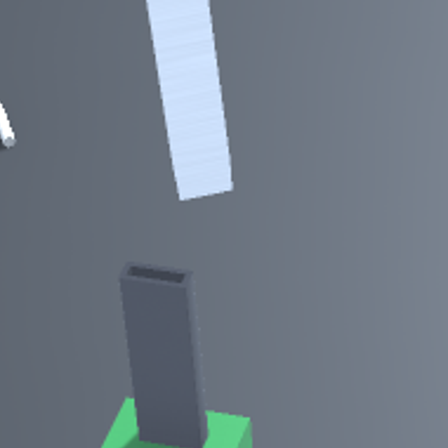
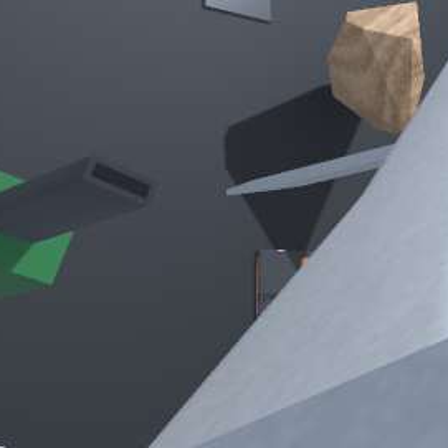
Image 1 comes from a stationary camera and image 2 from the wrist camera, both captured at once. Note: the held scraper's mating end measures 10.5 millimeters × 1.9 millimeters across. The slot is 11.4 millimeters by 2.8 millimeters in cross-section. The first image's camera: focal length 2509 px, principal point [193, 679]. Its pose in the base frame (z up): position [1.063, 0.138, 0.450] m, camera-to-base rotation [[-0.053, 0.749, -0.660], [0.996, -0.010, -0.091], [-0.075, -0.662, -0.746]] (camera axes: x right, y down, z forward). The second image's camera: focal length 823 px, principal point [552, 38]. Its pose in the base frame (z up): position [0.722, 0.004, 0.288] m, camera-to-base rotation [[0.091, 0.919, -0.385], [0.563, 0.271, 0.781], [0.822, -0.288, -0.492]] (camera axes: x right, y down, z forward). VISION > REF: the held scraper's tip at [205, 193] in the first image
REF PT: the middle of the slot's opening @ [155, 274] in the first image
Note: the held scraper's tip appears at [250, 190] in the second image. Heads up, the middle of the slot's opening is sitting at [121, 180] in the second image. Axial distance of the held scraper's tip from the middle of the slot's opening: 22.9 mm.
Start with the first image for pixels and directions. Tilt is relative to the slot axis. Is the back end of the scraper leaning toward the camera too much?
Yes
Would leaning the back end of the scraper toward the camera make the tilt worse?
Yes
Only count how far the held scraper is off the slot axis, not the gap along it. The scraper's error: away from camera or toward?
Toward the camera.
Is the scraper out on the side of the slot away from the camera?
No
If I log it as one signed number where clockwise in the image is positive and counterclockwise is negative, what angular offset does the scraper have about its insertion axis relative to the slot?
-27°
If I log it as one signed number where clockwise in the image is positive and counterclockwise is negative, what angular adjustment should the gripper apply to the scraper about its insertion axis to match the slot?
27°
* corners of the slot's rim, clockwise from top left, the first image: [130, 265], [185, 274], [181, 283], [126, 274]
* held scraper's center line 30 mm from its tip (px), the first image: [186, 63]
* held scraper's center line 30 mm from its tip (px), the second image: [360, 162]
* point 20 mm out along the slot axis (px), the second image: [185, 158]
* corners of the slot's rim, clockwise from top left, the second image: [96, 162], [151, 185], [146, 199], [90, 175]
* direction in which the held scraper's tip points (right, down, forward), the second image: [-0.80, 0.25, 0.54]
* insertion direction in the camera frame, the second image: [-0.82, 0.29, 0.49]
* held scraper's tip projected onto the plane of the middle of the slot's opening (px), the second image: [176, 212]
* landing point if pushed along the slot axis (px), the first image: [214, 288]
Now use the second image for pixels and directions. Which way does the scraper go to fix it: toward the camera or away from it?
Toward the camera, 9 mm.
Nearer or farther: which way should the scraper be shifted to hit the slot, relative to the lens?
Nearer
